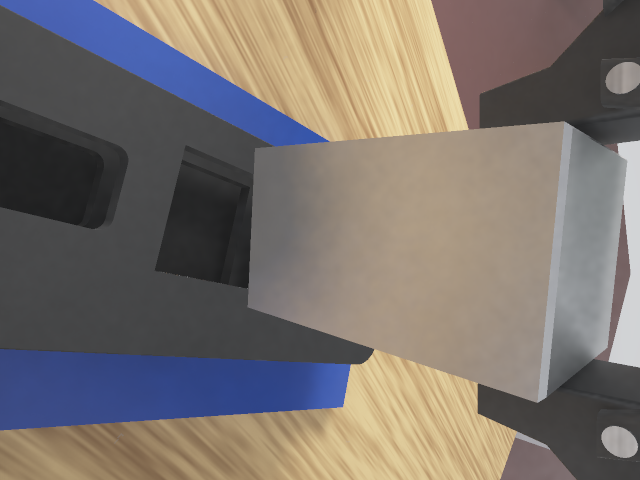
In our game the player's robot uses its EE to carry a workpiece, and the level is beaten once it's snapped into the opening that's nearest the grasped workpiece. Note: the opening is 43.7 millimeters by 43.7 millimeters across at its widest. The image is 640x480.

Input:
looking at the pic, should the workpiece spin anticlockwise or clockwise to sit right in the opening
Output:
clockwise
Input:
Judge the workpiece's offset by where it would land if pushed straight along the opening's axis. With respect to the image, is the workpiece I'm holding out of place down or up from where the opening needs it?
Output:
down
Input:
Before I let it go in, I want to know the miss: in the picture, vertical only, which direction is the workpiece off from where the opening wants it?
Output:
Down
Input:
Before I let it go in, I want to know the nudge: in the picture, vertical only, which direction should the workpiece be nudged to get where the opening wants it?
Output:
Up
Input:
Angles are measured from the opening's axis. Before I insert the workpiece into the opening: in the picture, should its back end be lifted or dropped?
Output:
Lifted
